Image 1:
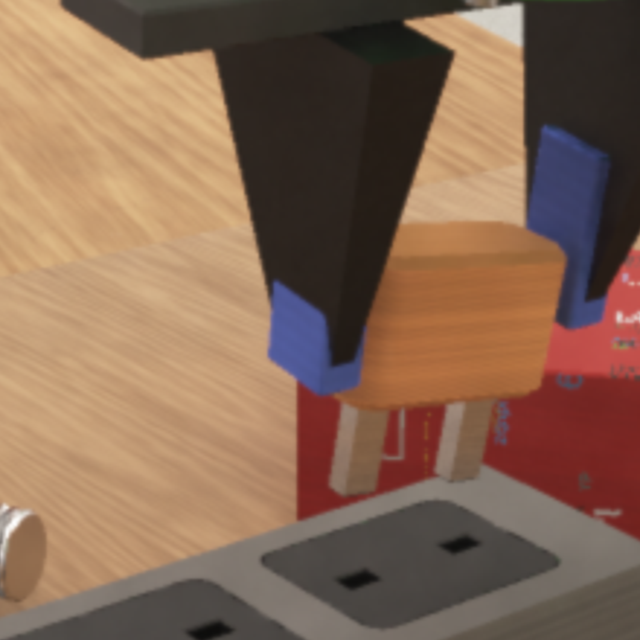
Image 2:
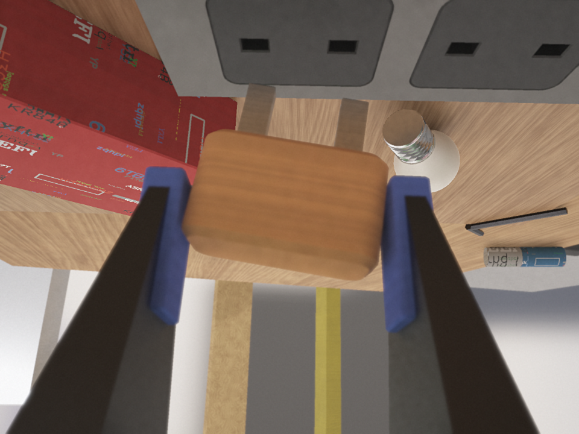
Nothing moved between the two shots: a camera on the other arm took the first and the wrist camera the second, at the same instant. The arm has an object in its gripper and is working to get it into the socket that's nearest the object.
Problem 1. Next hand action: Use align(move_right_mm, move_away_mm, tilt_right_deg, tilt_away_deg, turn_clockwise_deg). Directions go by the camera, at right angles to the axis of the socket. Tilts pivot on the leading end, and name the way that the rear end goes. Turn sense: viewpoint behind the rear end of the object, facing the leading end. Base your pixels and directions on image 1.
align(1.3, 2.6, -8, -3, -1)
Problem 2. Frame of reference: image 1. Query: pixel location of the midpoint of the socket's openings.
(410,560)
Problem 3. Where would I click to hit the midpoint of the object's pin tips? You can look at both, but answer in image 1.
(404,484)
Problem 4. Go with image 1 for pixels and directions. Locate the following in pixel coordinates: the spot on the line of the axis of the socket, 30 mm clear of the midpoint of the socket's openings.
(415,390)
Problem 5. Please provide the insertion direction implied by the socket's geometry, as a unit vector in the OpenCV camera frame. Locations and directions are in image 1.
[-0.02, 0.84, 0.54]
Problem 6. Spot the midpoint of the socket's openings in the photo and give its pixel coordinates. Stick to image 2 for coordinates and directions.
(298,46)
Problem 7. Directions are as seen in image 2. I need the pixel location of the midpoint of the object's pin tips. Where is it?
(308,96)
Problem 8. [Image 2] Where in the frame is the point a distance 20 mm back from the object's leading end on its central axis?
(294,170)
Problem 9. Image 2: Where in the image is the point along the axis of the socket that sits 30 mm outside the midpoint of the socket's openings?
(295,155)
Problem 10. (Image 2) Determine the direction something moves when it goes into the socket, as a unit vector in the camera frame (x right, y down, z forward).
[0.03, -0.96, 0.29]
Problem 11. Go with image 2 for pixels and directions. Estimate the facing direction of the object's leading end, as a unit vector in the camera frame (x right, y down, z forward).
[0.17, -0.93, 0.34]
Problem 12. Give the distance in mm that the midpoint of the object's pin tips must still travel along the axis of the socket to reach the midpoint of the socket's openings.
14.9 mm
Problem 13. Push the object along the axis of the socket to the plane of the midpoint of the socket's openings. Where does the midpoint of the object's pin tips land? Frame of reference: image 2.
(309,43)
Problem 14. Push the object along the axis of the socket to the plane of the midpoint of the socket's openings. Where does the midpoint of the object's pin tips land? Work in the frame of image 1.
(402,567)
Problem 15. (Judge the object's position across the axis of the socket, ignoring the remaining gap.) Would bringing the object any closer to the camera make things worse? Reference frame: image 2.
Yes
